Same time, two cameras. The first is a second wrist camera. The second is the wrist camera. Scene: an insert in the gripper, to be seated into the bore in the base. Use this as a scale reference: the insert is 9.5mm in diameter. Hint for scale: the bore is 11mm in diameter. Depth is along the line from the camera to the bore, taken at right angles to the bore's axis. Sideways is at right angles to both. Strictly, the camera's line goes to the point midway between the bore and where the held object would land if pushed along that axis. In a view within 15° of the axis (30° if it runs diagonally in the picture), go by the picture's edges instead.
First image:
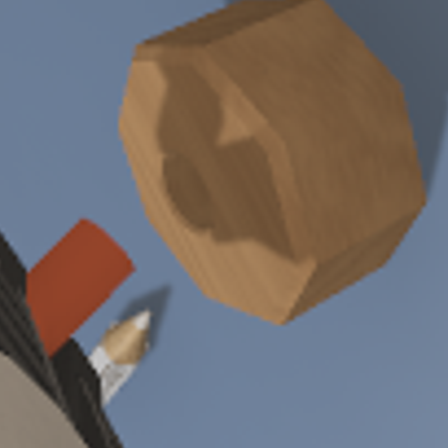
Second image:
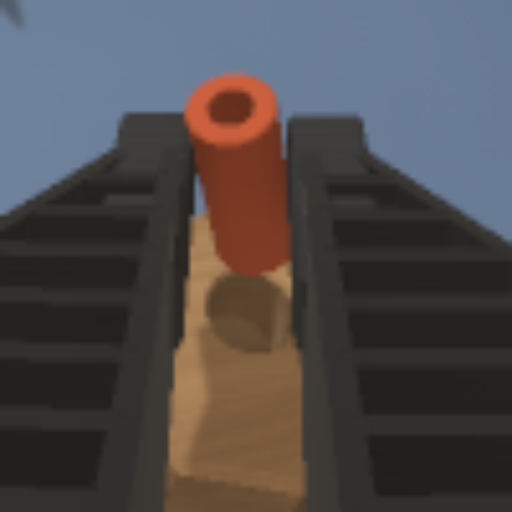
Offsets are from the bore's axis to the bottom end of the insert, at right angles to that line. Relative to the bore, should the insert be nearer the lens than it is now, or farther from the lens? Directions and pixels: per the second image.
Nearer
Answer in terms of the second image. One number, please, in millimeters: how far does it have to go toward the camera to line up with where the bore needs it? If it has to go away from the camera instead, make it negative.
+1.6 mm
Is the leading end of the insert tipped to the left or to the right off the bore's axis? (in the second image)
Right
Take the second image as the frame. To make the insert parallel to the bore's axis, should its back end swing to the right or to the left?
Right
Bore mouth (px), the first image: (184,192)
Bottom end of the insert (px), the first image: (107,244)
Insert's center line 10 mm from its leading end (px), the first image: (52,300)
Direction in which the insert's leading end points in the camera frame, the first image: [0.70, -0.71, 0.06]
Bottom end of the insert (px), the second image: (255,241)
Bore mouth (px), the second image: (252,309)
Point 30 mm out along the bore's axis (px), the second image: (323,177)
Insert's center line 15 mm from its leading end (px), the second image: (241,162)
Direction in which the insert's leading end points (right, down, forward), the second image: [0.16, 0.61, 0.77]
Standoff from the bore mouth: 11.4 mm
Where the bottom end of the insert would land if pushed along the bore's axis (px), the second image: (232,287)
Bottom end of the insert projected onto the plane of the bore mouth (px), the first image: (179,208)
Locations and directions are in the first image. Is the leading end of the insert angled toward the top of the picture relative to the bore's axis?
Yes
